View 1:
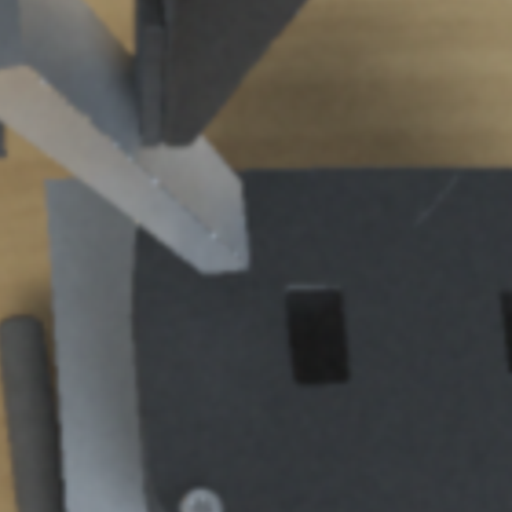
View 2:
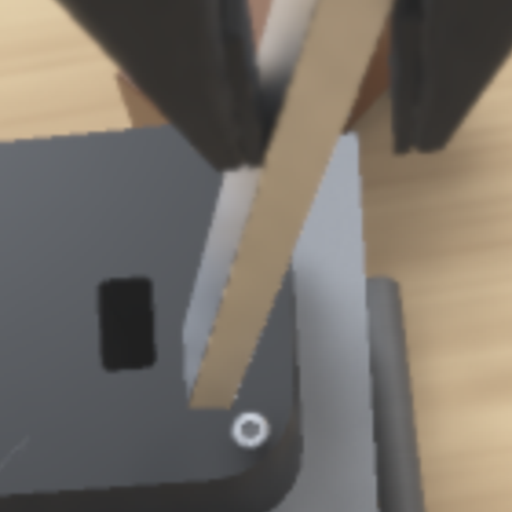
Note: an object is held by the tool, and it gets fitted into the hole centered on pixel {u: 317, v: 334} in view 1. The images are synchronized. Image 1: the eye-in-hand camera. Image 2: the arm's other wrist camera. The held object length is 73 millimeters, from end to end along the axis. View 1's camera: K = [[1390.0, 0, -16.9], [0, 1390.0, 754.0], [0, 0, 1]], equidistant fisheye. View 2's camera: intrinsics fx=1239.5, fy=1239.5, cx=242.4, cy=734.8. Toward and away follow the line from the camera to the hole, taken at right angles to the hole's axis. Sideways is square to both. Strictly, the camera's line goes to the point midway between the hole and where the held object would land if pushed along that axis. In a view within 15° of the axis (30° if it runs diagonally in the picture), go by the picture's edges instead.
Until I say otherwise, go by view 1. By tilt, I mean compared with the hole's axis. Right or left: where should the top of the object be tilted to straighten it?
right
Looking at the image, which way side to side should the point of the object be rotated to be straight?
Left
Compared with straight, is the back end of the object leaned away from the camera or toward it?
Toward the camera
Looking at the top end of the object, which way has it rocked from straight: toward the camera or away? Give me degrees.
Toward the camera, 12.9°
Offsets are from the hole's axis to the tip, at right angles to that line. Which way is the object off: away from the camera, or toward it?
away
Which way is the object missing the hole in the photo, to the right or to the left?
It's missing it to the left.
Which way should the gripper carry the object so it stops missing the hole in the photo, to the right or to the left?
It should carry it to the right.
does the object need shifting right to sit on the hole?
yes
